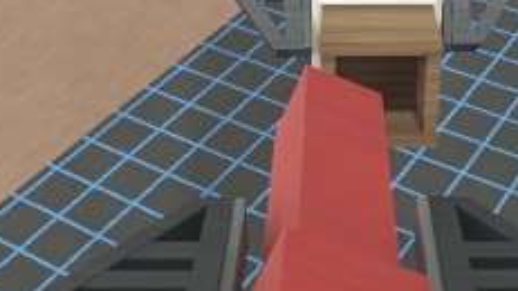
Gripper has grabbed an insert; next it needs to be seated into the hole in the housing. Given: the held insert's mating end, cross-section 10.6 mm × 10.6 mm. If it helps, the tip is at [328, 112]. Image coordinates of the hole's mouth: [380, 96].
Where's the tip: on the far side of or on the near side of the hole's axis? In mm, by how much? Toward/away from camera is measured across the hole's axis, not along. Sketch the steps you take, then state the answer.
Tip at [328, 112], hole at [380, 96]
Gap along the axis ≈ 3.1 mm
Pushed straight in, it lands at [328, 101]
Its miss has a component of 2.4 px to the far side
Scale that way ≈ 6.62 px/mm
Offset = 2.4 / 6.62 = 0.4 mm
Final answer: 0.4 mm to the far side
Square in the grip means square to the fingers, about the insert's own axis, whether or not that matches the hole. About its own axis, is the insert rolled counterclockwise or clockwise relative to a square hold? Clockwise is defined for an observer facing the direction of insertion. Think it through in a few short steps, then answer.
Across its tip, its midline runs from [291, 97] to [364, 126]
Square in the fingers, that would run from [288, 112] to [368, 112]
So it's rolled about 24° clockwise
Final answer: Clockwise
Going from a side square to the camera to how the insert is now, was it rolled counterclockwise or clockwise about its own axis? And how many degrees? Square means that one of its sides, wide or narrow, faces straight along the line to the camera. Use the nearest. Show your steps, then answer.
Across its tip, its midline runs from [291, 97] to [364, 126]
Square to the camera, that would run from [288, 112] to [368, 112]
So it's rolled about 24° clockwise
Final answer: 24 degrees clockwise
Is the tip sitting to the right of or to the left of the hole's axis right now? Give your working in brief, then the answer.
Tip at [328, 112], hole at [380, 96]
Gap along the axis ≈ 3.1 mm
Pushed straight in, it lands at [328, 101]
Its miss has a component of 52.4 px left
Scale that way ≈ 7.41 px/mm
Offset = 52.4 / 7.41 = 7.1 mm
Final answer: Left
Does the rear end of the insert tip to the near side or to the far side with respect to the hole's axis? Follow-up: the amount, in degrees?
0 degrees
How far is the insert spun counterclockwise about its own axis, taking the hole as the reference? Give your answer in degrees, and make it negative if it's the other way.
-24
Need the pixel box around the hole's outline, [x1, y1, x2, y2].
[335, 55, 427, 136]
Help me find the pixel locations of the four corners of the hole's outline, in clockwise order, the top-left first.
[335, 55], [427, 55], [422, 135], [335, 136]
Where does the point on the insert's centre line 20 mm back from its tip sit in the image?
[327, 193]
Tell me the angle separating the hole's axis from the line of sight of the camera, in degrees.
27
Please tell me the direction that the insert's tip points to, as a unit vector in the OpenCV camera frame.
[0.00, -0.52, 0.86]
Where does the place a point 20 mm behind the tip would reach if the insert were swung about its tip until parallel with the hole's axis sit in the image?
[327, 193]
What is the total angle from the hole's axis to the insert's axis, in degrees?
0
